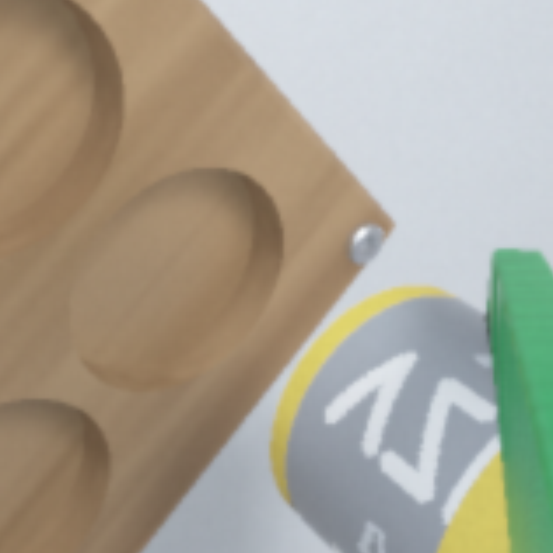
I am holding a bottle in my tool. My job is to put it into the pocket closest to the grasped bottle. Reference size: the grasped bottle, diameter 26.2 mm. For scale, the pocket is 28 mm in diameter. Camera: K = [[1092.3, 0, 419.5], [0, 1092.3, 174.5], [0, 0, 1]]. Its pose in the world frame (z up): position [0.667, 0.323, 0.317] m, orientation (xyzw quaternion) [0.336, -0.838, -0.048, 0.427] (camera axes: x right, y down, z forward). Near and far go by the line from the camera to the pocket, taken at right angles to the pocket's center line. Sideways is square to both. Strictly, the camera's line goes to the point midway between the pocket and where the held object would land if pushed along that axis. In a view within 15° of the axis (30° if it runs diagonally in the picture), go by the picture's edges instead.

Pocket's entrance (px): (184, 281)
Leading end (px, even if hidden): (371, 397)
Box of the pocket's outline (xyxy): [70, 167, 283, 391]
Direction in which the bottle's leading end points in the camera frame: [-0.62, -0.31, 0.72]
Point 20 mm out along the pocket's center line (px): (292, 366)
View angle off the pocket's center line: 44°
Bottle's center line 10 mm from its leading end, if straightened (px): (440, 449)
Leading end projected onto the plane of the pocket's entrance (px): (218, 281)

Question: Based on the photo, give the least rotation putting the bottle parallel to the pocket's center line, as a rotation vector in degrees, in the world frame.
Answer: [1, -7, 0]

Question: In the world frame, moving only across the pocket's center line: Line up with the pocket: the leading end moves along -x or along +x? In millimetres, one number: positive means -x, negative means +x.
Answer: -4.2

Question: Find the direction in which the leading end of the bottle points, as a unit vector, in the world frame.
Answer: [-0.12, -0.01, -0.99]

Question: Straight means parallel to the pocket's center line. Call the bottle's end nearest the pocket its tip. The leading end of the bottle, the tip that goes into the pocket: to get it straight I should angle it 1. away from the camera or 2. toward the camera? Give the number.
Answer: 2

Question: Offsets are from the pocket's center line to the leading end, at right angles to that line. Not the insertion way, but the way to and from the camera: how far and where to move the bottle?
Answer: 4.3 mm closer to the camera

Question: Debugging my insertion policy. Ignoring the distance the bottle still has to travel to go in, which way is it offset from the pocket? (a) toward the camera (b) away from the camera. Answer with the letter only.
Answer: b
